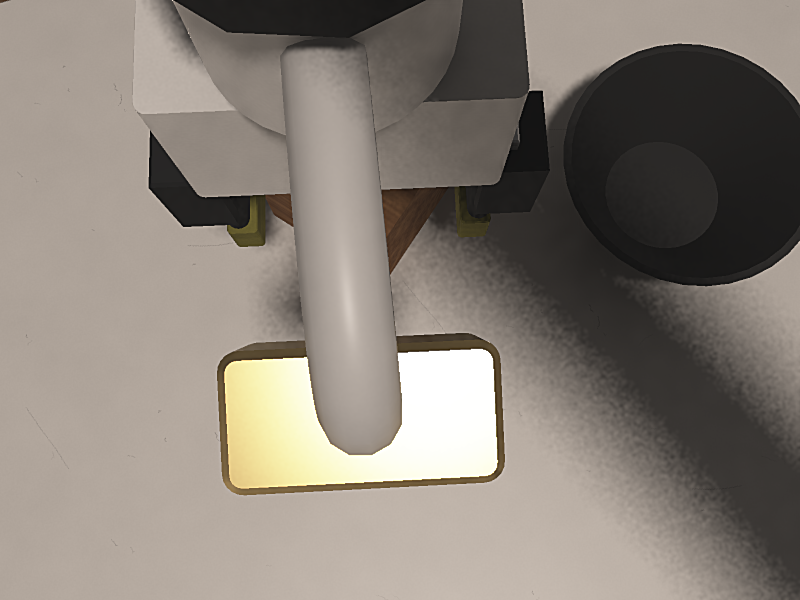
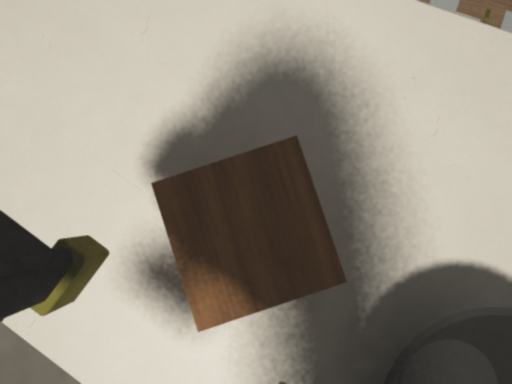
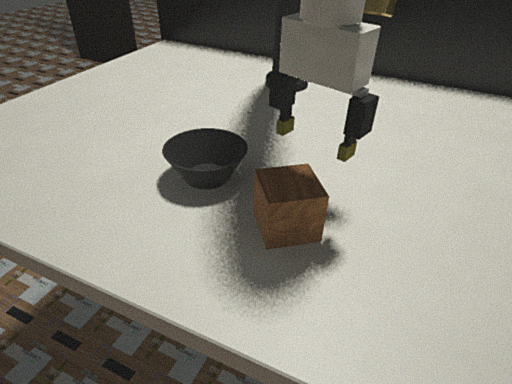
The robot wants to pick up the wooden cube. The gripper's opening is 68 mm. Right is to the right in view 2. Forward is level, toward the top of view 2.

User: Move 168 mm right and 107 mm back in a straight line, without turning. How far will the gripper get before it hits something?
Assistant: All the way
